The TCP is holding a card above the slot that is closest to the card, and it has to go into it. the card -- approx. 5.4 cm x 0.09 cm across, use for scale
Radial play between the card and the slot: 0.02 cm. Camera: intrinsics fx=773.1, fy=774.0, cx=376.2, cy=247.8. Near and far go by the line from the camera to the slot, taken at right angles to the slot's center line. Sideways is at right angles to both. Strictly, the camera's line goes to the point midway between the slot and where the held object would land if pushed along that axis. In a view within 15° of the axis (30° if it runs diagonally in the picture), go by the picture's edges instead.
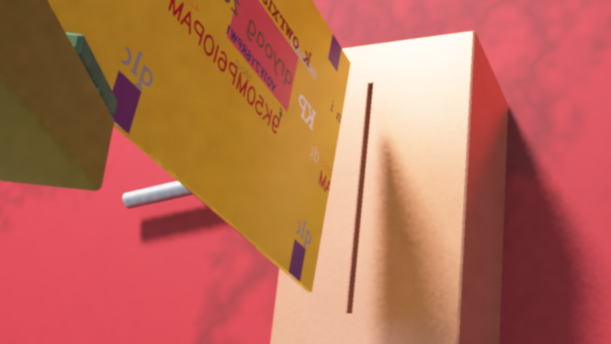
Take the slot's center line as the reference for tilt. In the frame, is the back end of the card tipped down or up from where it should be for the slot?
up

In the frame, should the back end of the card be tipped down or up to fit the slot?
down

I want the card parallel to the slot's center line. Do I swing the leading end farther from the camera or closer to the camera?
farther

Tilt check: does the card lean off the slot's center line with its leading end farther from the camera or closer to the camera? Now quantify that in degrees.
5.2 degrees closer

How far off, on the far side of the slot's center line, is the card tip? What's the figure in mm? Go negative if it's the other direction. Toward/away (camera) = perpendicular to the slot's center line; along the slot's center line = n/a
+1

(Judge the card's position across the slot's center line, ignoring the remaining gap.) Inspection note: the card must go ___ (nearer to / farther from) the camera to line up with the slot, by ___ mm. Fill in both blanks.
Nearer to, 1 mm
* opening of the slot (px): [360, 193]
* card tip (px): [331, 170]
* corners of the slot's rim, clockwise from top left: [367, 87], [372, 87], [352, 308], [346, 308]
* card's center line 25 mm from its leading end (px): [275, 101]
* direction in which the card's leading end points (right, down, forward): [0.35, 0.41, 0.84]
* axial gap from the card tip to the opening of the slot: 13 mm
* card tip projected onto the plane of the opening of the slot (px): [355, 193]
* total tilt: 7.2 degrees
